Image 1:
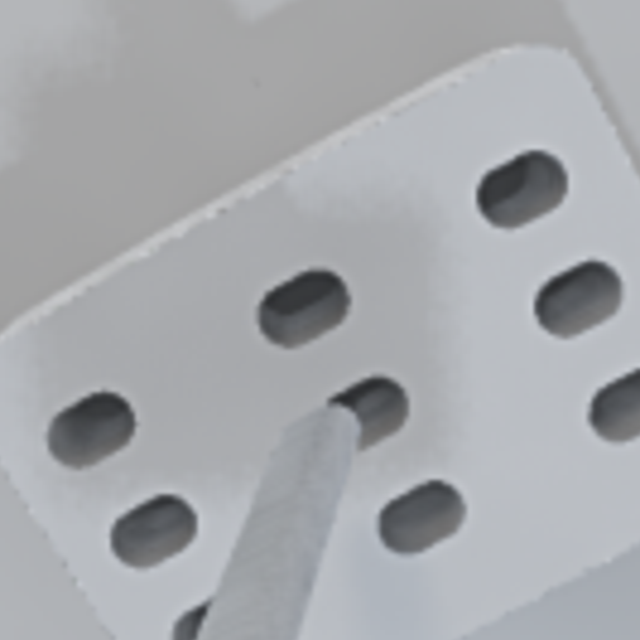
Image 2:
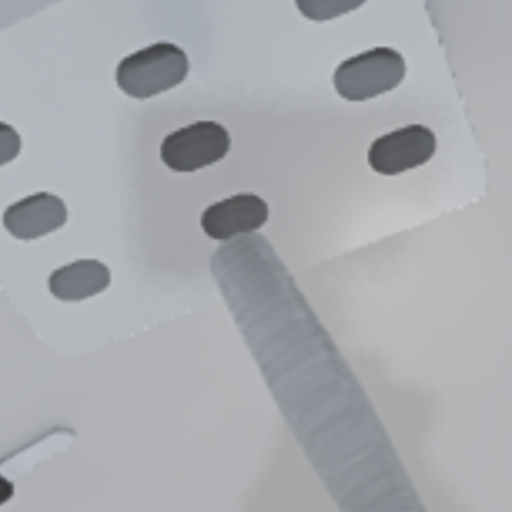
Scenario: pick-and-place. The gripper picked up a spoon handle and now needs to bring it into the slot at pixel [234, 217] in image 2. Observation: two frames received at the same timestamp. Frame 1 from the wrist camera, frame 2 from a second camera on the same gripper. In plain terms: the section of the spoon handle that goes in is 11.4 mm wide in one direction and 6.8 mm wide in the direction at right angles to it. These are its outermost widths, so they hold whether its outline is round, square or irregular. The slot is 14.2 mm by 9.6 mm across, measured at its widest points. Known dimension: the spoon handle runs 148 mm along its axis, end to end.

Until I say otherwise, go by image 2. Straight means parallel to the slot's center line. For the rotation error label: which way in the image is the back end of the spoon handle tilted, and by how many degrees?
Right, 12°
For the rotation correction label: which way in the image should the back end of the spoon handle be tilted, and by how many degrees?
Left, 12°
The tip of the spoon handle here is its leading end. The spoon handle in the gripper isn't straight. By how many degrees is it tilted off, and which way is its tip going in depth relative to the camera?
11°, tip away from the camera
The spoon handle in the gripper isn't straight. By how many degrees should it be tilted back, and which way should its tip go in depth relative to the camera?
11°, tip toward the camera
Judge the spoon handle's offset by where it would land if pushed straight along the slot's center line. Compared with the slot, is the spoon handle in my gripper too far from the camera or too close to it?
It's too close to the camera.
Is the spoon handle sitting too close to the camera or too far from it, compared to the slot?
Too close
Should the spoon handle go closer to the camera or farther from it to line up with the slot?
Farther
